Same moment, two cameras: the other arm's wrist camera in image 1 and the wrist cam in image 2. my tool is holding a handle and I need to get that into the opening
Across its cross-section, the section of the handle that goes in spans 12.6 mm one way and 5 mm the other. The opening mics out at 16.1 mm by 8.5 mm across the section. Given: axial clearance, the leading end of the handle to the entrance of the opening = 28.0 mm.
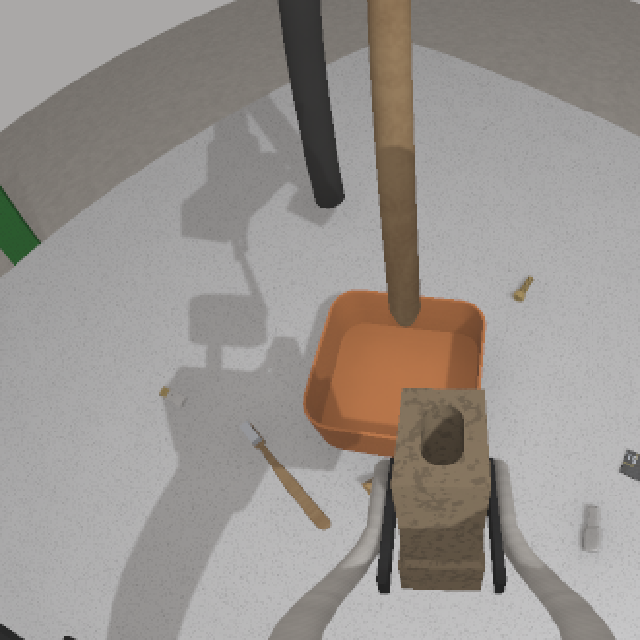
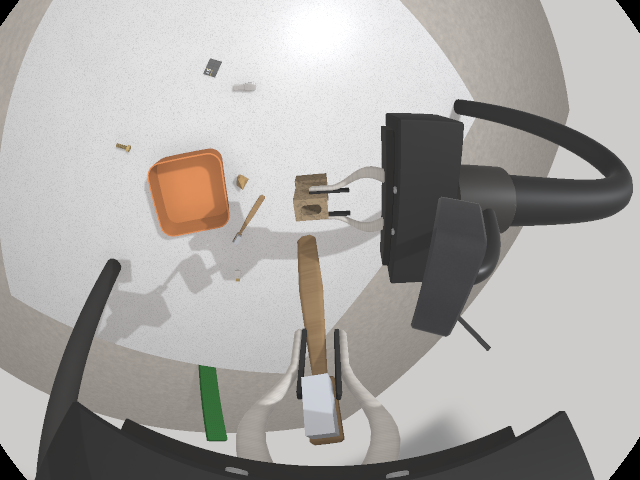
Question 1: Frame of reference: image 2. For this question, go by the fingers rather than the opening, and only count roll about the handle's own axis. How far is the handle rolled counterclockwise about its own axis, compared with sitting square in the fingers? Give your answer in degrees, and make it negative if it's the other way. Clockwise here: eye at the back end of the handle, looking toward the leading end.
13
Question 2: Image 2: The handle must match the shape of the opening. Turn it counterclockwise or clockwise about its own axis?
clockwise
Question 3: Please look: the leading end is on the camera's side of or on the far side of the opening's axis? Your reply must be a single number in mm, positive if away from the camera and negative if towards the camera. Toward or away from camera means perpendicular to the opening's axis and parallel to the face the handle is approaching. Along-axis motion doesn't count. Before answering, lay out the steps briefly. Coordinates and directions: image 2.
Image 2: leading end at [306, 237], opening at [311, 209]
Image 1: leading end at [404, 311], opening at [442, 433]
Let g be the gap along the axis, d the offset away from image 2's camera, and s the offset to the right in image 2
s ≈ -2.5 mm
In image 2 it looks 18.6 mm out along the axis: 0.45 g + 0.89 d + 0.01 s = 18.6
In image 1 it looks 20.3 mm out along the axis: 0.63 g + 0.14 d - 0.77 s = 20.3
Solving: g = 27.6 mm, d = 7.0 mm
Answer: 7.0
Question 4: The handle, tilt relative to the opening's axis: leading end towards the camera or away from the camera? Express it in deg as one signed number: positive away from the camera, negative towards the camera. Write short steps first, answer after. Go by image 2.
If it were straight, the handle would be seen about 34° from end-on
It's seen about 33° from end-on
Its back end leans 34 - 33 = 1° towards the camera, so its leading end points away from the camera
Answer: 1
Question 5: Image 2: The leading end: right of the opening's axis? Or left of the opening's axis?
left
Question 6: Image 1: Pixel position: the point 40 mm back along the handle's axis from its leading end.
[391, 67]
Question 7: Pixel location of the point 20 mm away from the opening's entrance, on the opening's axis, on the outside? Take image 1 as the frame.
[441, 361]
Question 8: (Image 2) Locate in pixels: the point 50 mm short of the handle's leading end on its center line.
[311, 290]
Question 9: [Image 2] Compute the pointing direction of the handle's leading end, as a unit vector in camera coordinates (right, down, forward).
[-0.09, -0.54, 0.84]
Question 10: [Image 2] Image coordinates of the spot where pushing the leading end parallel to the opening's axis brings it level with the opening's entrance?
[307, 217]
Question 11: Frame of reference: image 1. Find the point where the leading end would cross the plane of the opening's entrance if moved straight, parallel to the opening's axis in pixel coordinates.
[412, 420]
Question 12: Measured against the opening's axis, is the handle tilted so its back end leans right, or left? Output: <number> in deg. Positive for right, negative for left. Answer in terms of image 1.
0
